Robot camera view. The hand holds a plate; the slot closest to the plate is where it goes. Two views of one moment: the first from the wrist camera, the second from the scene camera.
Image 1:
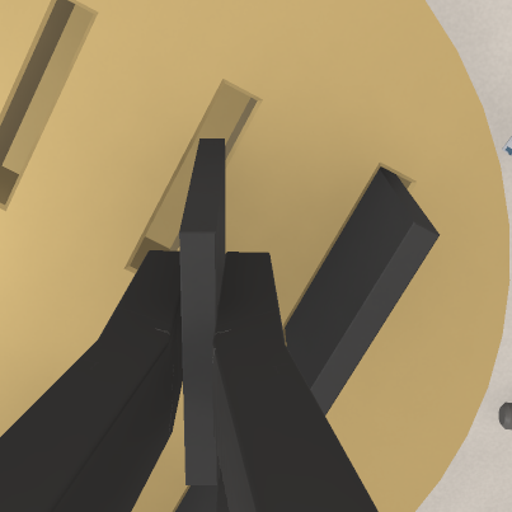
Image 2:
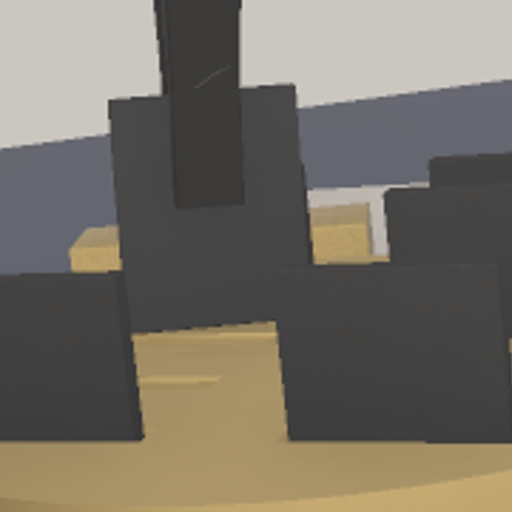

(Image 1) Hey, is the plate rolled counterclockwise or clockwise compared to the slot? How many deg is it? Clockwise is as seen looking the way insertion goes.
counterclockwise, 27.7°

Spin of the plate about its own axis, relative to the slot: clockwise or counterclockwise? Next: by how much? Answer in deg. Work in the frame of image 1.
counterclockwise, 27.7°
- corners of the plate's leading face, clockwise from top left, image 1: (199, 137), (225, 138), (225, 324), (202, 324)
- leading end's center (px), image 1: (213, 235)

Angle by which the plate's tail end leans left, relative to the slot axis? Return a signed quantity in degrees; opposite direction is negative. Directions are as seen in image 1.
-0.9
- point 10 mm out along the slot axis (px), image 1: (187, 202)
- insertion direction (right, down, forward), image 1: [0.00, -0.28, 0.96]
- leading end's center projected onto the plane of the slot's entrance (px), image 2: (218, 328)
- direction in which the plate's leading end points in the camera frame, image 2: [0.08, 0.98, 0.19]
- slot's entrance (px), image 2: (176, 339)

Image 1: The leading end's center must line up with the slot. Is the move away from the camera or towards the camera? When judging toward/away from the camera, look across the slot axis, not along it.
towards

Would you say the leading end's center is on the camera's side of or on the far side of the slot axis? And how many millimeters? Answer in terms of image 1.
far side, 7.9 mm
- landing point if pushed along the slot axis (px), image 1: (213, 233)
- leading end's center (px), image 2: (218, 324)
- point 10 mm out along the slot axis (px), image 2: (170, 289)
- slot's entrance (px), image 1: (191, 186)
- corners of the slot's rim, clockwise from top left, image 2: (81, 345), (94, 336), (274, 333), (263, 342)

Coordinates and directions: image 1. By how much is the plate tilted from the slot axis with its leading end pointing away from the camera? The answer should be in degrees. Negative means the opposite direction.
-2.2
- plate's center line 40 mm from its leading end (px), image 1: (202, 342)
